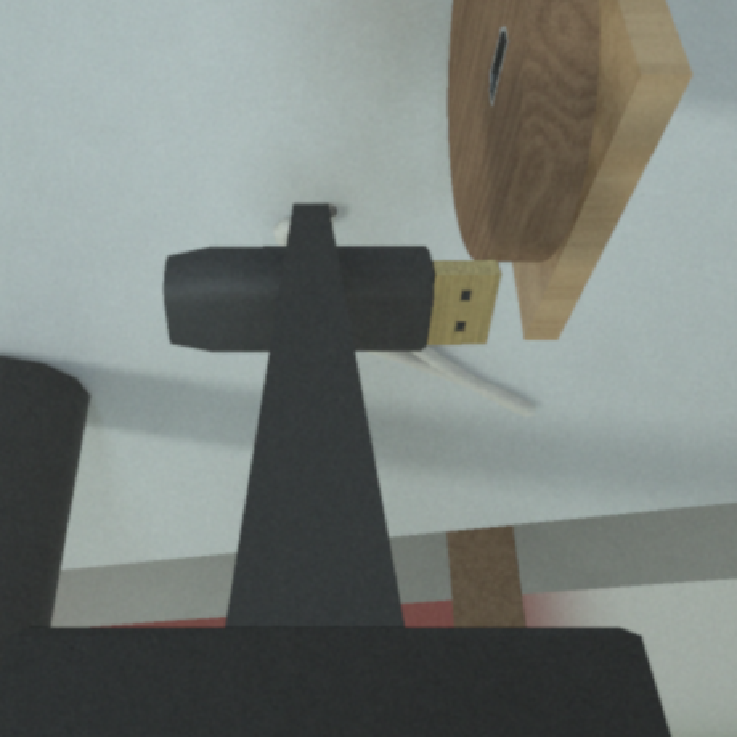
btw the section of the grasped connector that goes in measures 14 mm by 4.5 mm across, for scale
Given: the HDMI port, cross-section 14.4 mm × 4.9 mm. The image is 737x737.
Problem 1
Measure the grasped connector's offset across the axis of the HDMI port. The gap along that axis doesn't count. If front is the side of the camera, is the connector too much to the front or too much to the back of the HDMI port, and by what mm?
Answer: Too much to the front, 28.2 mm.
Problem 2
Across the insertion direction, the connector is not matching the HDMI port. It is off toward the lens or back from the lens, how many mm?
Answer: Toward the lens, 28.2 mm.
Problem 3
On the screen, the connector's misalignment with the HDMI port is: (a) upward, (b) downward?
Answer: (b) downward
